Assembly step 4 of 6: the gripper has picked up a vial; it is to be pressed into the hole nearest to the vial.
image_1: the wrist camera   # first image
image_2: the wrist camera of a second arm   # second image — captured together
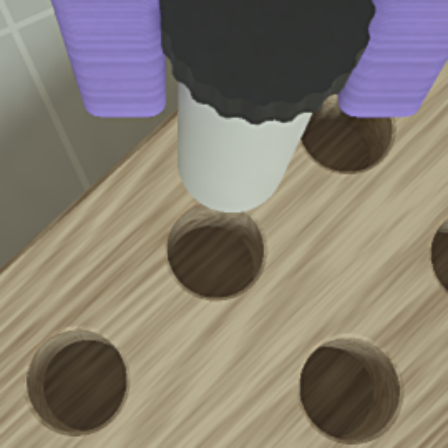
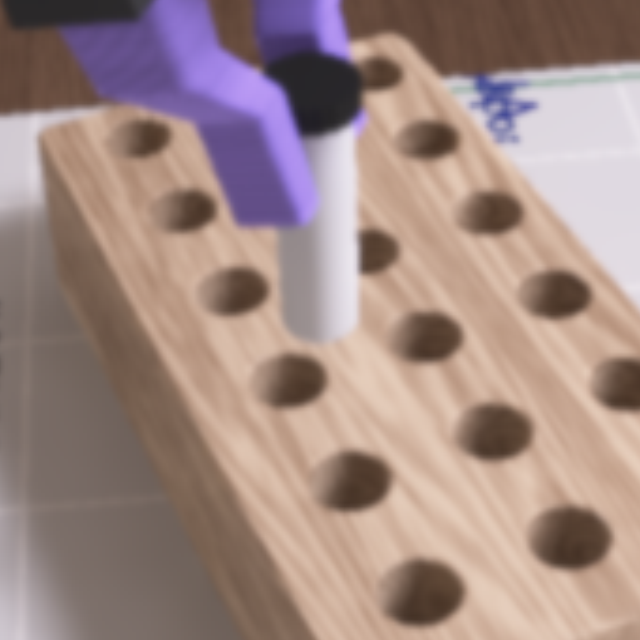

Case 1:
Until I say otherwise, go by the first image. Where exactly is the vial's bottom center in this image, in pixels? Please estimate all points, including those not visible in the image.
(230, 161)

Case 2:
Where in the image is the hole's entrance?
(215, 248)

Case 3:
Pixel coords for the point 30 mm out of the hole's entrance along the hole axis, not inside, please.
(224, 211)

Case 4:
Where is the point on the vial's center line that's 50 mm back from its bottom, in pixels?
(266, 4)

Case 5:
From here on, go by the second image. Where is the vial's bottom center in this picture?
(319, 320)

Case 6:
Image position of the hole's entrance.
(349, 479)

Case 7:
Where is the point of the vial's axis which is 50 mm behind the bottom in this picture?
(309, 81)

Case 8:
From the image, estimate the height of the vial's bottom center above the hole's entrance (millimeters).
38.2 mm

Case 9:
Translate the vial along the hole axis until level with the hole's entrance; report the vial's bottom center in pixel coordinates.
(325, 472)

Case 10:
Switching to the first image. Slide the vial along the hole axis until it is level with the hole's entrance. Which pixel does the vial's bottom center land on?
(217, 219)

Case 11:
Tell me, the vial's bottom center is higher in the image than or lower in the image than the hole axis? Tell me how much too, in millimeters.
Higher, 4.8 mm

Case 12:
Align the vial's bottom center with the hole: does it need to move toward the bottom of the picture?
Yes
